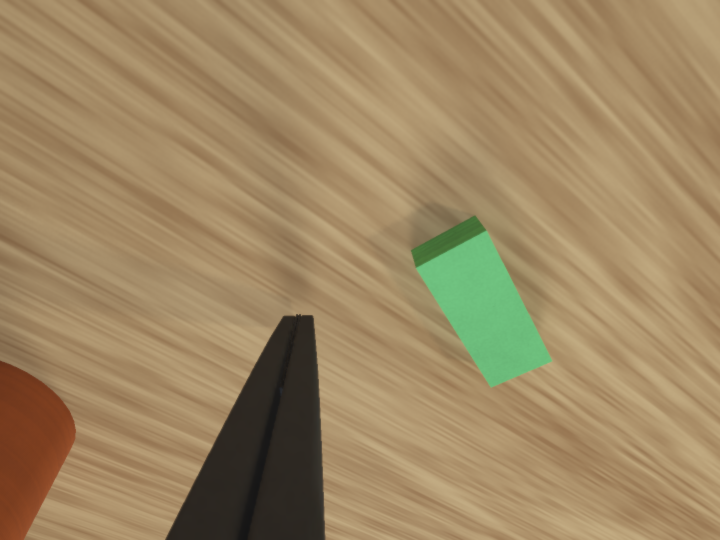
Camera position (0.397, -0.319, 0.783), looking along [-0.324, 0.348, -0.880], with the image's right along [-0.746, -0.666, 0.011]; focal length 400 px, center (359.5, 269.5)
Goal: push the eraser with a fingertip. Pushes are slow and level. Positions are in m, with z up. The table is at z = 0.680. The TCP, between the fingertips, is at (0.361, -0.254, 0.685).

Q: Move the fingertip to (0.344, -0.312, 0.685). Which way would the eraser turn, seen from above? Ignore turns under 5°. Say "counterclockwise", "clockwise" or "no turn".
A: clockwise

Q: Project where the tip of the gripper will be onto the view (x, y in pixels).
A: (486, 226)

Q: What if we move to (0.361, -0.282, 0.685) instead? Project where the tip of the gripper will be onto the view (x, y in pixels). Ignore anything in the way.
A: (363, 264)

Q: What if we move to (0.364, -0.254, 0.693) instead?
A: (287, 337)
